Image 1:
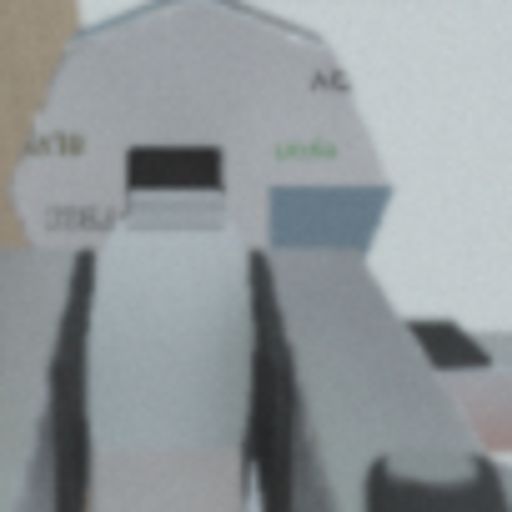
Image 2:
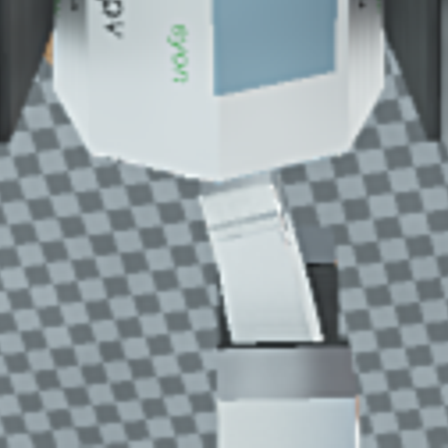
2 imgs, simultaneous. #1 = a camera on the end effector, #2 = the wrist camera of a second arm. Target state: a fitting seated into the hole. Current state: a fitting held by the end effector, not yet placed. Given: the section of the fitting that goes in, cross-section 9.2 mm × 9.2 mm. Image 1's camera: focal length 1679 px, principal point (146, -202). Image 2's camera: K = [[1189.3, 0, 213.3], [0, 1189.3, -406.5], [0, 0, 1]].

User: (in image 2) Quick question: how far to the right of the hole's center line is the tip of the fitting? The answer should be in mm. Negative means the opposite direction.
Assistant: 2

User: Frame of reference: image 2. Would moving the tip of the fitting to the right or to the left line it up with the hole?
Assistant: left

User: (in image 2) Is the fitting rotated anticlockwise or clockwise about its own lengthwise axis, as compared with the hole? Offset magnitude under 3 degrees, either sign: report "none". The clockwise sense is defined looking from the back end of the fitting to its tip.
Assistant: none

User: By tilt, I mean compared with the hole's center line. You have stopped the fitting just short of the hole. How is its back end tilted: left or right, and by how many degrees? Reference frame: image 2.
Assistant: Right, 13°
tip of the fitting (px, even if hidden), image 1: (177, 232)
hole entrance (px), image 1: (174, 195)
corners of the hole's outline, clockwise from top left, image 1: (126, 147), (222, 147), (223, 244), (126, 244)
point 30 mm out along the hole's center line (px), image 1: (176, 259)
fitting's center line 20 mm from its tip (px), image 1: (173, 334)
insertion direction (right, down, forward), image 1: [0.01, 0.05, 1.00]
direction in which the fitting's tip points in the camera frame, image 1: [0.03, -0.18, 0.98]
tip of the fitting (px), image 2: (235, 167)
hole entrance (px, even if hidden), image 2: (222, 81)
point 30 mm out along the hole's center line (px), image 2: (223, 312)
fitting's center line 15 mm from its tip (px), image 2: (263, 278)
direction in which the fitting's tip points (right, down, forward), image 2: [-0.24, -0.97, -0.09]
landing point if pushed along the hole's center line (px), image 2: (234, 82)
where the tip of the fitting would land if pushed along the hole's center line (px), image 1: (176, 210)

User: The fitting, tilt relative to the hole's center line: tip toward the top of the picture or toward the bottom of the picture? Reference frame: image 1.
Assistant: up

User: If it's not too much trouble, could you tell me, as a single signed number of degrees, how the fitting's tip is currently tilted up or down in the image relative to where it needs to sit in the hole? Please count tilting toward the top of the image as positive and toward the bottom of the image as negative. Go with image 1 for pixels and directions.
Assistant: +13°
